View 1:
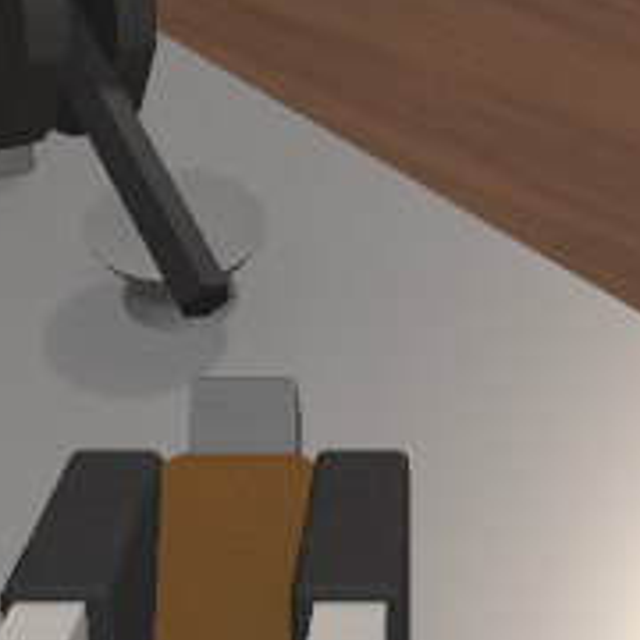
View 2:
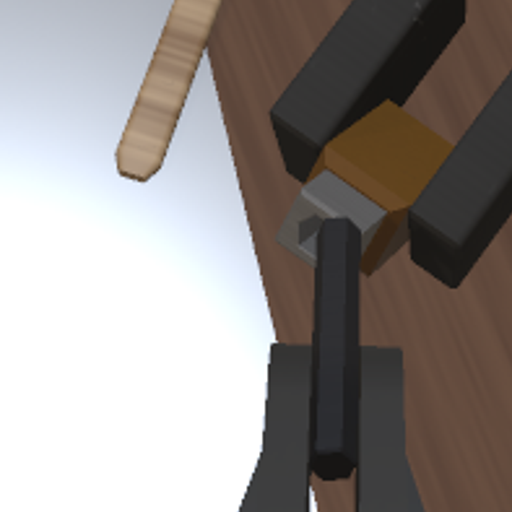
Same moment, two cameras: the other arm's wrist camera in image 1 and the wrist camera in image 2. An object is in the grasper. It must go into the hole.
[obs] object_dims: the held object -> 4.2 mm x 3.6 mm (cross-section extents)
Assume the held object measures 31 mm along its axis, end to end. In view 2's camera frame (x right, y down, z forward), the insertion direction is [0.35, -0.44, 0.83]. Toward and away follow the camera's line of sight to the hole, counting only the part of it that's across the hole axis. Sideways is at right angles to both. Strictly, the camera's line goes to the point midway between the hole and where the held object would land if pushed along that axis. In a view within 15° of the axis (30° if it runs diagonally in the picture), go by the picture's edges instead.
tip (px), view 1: (207, 302)
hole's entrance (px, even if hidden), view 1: (247, 394)
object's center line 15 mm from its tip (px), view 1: (120, 140)
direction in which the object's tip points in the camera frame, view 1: [0.46, 0.82, -0.34]
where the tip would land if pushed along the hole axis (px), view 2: (359, 213)
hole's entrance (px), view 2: (316, 237)
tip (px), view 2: (338, 231)
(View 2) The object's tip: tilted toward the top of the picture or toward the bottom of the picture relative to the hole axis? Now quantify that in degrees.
26.9 degrees up
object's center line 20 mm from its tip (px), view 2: (334, 375)
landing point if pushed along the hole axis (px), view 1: (205, 365)
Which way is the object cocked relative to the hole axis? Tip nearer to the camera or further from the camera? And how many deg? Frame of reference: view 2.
6.4 degrees further
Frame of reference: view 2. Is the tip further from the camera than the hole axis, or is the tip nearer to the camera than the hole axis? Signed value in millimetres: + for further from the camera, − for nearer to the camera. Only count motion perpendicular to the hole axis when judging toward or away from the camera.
-5.5
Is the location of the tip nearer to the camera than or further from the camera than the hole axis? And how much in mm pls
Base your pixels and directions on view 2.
5.5 mm nearer
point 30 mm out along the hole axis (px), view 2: (160, 366)
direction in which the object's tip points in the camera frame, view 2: [-0.04, -0.69, 0.73]
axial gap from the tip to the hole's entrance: 4.8 mm
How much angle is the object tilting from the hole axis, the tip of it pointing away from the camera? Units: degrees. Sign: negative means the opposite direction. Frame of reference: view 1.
-6.1
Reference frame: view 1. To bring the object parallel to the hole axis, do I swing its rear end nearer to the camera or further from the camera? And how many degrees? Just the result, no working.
6.1 degrees nearer
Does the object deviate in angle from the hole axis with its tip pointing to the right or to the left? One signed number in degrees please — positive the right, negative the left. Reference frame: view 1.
26.9
